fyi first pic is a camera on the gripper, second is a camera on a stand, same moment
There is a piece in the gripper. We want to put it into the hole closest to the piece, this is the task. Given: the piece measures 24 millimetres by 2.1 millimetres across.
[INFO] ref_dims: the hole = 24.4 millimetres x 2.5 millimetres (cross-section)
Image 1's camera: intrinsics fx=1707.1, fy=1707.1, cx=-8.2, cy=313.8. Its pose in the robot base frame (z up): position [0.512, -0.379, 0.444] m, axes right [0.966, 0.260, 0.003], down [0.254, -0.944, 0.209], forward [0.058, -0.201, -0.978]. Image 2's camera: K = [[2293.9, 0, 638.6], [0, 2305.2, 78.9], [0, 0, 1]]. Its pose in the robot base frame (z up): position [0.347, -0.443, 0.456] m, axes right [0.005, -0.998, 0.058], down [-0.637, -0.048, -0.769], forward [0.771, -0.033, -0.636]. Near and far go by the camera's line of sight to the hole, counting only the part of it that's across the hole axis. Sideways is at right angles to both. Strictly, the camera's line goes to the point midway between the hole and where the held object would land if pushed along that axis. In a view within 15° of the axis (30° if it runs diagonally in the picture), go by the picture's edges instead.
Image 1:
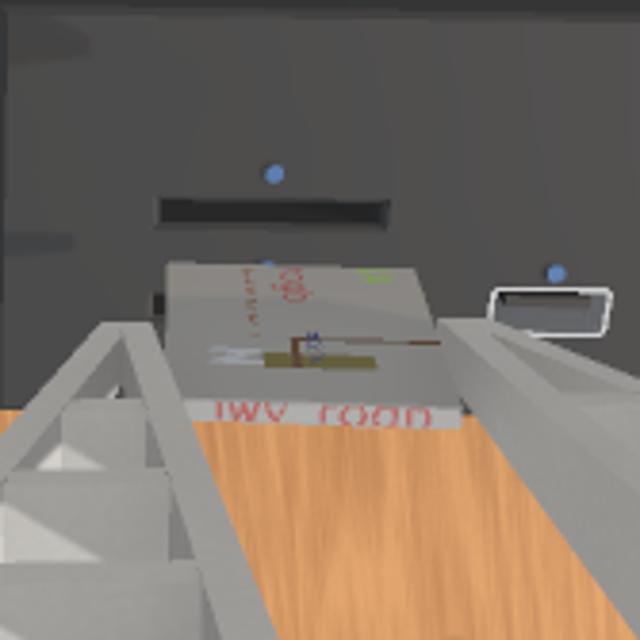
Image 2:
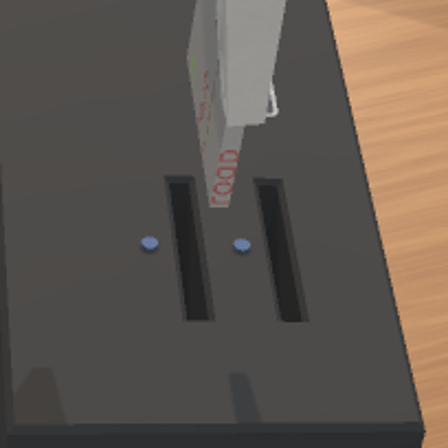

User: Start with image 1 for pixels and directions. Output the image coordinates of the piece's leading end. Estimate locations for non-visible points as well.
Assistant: (289, 275)

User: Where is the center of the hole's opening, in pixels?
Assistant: (271, 214)

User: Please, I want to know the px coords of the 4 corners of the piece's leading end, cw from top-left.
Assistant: (167, 262), (414, 268), (412, 288), (167, 281)

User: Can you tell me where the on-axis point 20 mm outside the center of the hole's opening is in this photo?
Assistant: (301, 284)

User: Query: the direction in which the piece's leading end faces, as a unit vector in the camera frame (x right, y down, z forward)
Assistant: [0.10, -0.38, 0.92]

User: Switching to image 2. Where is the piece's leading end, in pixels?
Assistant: (206, 131)

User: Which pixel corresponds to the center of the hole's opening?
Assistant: (188, 245)

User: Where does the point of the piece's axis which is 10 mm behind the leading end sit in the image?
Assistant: (218, 70)

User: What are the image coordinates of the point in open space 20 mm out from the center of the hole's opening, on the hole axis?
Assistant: (212, 119)

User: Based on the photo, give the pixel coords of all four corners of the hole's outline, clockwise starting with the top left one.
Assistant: (169, 178), (189, 179), (209, 316), (188, 316)

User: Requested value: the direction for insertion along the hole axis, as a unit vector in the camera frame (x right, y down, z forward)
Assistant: [-0.25, 0.78, 0.58]

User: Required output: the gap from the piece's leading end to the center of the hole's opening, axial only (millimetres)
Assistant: 19.1 mm

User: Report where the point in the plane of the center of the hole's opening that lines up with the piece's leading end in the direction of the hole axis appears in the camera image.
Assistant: (184, 251)

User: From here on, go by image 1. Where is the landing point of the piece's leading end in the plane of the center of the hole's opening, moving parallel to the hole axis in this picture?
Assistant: (261, 209)

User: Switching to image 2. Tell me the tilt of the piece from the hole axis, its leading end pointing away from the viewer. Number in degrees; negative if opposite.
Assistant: 6.2

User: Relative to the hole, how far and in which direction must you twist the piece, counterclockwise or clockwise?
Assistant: Twist it 1.5° clockwise.

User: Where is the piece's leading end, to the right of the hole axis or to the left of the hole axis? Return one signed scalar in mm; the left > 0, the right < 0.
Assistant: 0.3

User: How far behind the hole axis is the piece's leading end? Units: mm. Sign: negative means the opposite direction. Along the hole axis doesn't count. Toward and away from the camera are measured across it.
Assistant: -1.2

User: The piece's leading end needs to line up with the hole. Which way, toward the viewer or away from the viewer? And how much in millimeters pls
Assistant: away, 1.2 mm
